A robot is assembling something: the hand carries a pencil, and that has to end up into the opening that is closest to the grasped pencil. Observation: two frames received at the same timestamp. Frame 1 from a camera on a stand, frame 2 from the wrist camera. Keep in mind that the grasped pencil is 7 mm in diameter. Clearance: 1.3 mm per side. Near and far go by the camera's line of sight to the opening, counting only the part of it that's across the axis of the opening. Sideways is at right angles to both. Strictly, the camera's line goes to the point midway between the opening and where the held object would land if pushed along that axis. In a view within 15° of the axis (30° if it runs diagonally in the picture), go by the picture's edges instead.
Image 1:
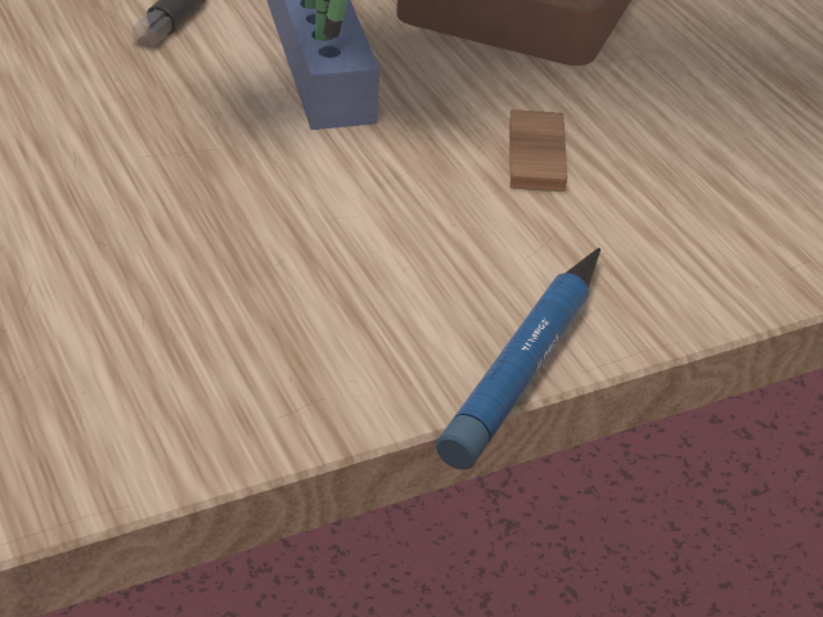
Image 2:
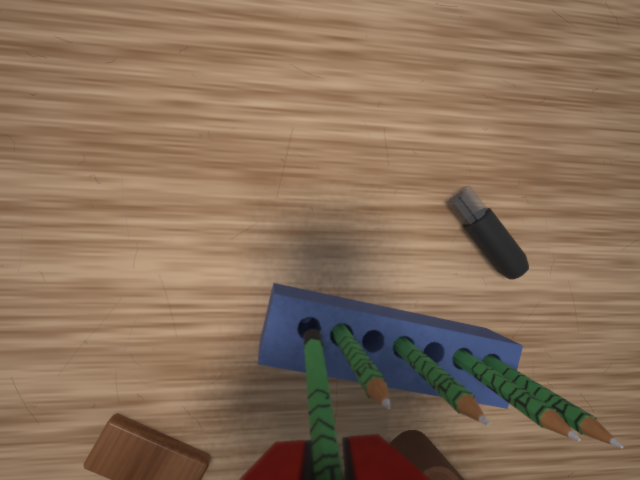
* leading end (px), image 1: (330, 35)
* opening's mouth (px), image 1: (329, 51)
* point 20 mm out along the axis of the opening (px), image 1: (330, 9)
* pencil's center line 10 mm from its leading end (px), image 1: (335, 14)
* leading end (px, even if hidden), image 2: (312, 336)
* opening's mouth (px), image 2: (309, 328)
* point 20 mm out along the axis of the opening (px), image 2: (315, 345)
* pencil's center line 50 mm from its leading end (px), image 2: (323, 430)
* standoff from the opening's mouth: 7.6 mm
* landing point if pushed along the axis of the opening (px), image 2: (310, 330)
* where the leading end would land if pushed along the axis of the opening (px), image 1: (330, 50)

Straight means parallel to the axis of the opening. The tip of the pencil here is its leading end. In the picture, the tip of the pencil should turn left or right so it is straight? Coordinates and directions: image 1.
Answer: right

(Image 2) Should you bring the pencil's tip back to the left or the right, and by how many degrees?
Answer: The left, 7°
